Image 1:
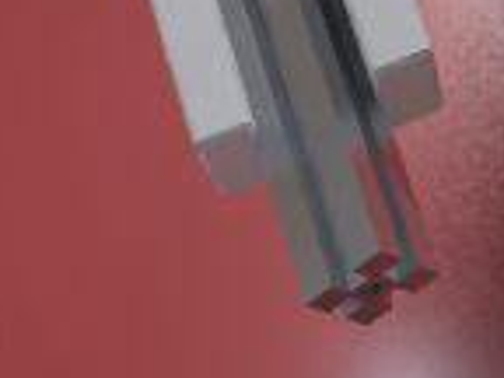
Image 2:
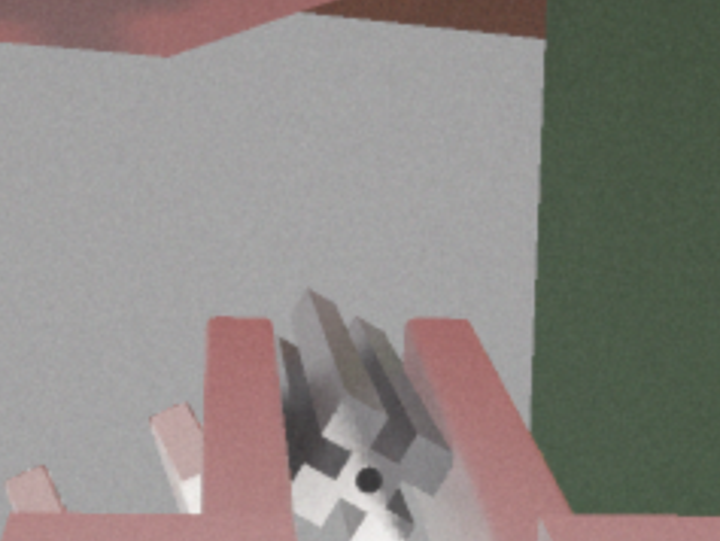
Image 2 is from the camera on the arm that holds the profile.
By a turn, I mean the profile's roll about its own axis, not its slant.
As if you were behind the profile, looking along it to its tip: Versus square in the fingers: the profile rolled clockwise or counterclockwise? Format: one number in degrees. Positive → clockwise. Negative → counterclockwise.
29

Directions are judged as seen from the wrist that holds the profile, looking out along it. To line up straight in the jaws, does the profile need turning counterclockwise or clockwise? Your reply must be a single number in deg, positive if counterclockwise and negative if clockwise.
29
